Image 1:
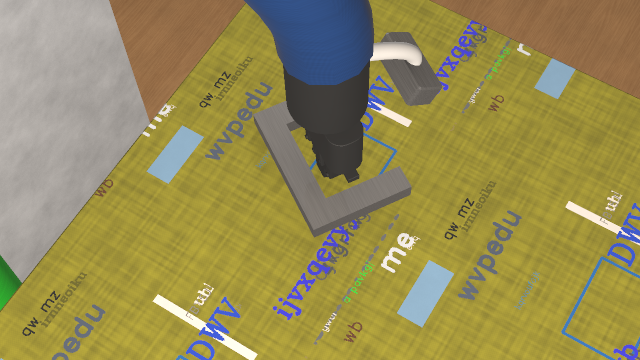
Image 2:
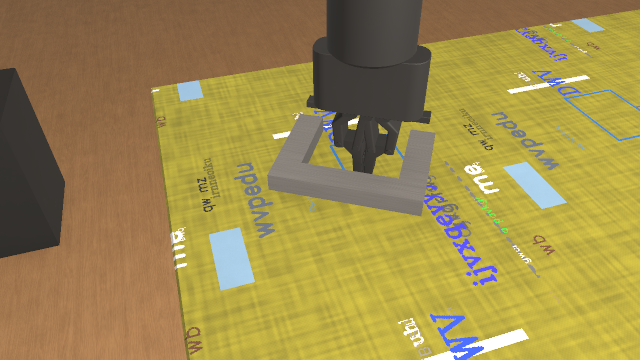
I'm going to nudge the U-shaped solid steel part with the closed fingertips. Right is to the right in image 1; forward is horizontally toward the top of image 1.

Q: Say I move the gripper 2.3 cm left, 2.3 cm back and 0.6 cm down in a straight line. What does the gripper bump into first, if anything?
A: The U-shaped solid steel part
